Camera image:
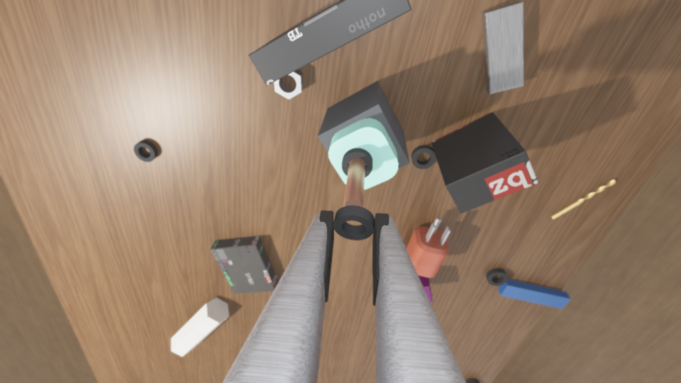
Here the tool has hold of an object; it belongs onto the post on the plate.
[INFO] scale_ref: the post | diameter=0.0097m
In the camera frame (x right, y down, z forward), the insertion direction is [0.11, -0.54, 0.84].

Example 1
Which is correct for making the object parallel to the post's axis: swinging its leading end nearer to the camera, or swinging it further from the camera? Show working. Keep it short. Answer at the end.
Leading end at (354, 218)
10 mm back along its center line: (352, 235)
If it were straight, that would be at (353, 231)
The difference has a component of 4.2 px further from the camera
At about 1.75 px/mm, that's 4.2 / 1.75 = 2.4 mm
Its back end leans asin(2.4 / 10) = 14° that way, so its leading end points nearer to the camera
Answer: Further

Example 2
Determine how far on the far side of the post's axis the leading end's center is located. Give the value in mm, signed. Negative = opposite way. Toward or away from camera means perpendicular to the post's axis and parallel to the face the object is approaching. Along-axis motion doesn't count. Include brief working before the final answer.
Leading end at (354, 218), post at (353, 208)
Gap along the axis ≈ 7.3 mm
Pushed straight on, it lands at (355, 208)
Its miss has a component of 0.6 px further from the camera
Scale that way ≈ 1.69 px/mm
Offset = 0.6 / 1.69 = 0.4 mm
Answer: 0.4

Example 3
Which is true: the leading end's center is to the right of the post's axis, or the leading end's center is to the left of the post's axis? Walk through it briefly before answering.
Leading end at (354, 218), post at (353, 208)
Gap along the axis ≈ 7.3 mm
Pushed straight on, it lands at (355, 208)
Its miss has a component of 2.7 px to the right
Scale that way ≈ 2.09 px/mm
Offset = 2.7 / 2.09 = 1.3 mm
Answer: Right

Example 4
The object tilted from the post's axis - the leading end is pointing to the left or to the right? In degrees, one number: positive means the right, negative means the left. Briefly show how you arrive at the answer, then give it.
Leading end at (354, 218)
10 mm back along its center line: (352, 235)
If it were straight, that would be at (353, 231)
The difference has a component of 1.1 px to the left
At about 2.28 px/mm, that's 1.1 / 2.28 = 0.5 mm
Its back end leans asin(0.5 / 10) = 3° that way, so its leading end points to the right
Answer: 3

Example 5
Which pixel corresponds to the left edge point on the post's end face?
(342, 207)

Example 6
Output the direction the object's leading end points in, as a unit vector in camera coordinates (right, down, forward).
[0.16, -0.72, 0.68]

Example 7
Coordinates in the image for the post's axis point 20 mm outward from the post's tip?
(350, 235)

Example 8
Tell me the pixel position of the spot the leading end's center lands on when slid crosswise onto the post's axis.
(352, 217)
